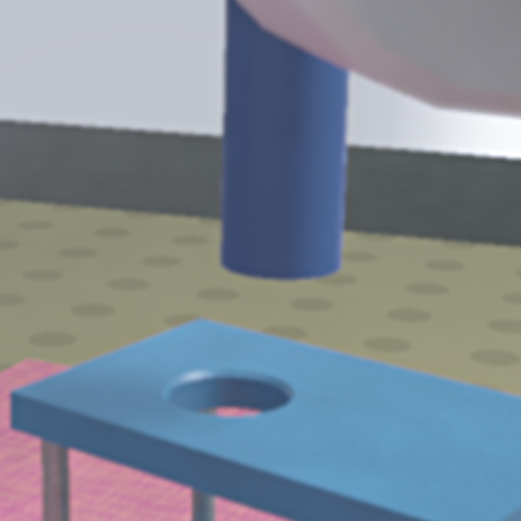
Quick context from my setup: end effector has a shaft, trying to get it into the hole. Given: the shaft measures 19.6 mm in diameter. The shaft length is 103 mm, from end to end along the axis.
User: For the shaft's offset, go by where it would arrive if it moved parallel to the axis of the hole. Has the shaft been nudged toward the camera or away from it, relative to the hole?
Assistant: Toward it

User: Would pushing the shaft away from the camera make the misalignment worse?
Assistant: No

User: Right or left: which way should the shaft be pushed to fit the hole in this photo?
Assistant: It should be pushed to the left.

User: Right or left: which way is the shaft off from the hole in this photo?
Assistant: It's off to the right.
